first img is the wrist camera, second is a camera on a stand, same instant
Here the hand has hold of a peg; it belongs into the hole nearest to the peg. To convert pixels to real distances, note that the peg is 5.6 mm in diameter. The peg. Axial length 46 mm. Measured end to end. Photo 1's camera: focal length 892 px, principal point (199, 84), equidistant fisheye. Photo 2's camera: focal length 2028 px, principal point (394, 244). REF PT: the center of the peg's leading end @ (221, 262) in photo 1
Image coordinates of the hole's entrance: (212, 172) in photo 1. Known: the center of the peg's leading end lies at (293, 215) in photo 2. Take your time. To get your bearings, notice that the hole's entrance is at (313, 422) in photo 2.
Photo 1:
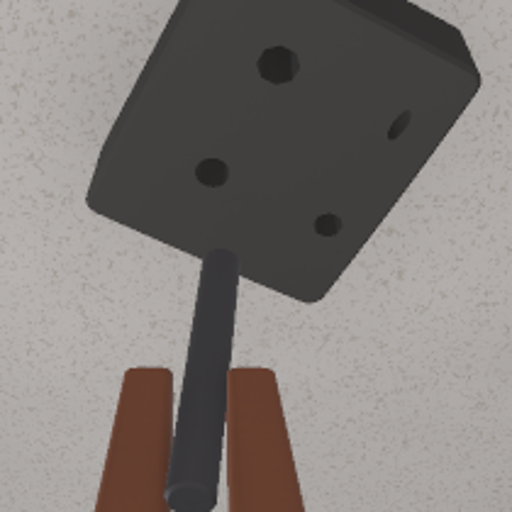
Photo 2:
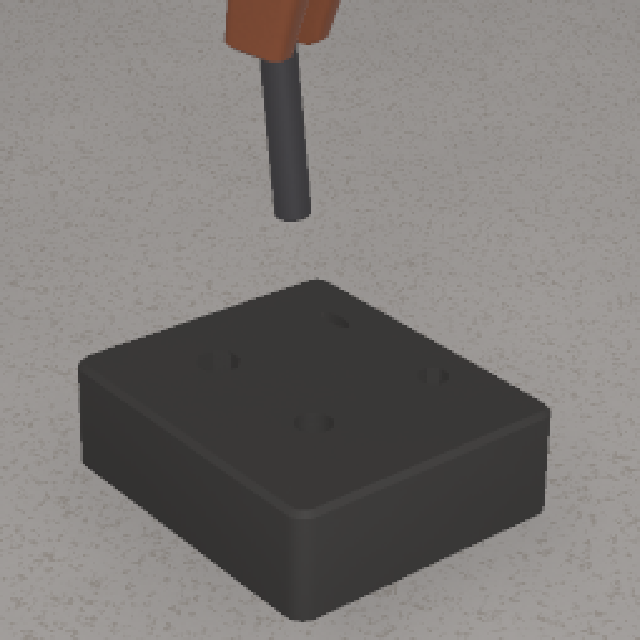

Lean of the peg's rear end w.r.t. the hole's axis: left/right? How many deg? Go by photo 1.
1° left
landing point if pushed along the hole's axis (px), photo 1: (231, 148)
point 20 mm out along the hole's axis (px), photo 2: (315, 305)
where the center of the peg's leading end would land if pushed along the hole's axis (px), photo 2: (291, 405)
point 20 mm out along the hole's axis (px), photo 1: (204, 240)
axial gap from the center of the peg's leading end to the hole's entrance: 32.1 mm
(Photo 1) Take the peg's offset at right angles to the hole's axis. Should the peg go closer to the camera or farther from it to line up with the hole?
Farther
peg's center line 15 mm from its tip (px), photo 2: (284, 119)
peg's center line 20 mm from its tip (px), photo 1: (210, 348)
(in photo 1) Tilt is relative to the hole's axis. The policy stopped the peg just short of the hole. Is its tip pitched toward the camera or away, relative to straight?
Its tip is pitched away from the camera.
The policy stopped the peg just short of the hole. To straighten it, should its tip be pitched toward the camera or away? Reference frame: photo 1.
Its tip should be pitched toward the camera.
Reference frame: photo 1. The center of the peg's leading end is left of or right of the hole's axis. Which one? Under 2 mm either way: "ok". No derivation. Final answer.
right
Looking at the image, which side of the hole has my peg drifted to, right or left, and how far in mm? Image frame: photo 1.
Right, 2.9 mm
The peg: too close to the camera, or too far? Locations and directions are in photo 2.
Too far
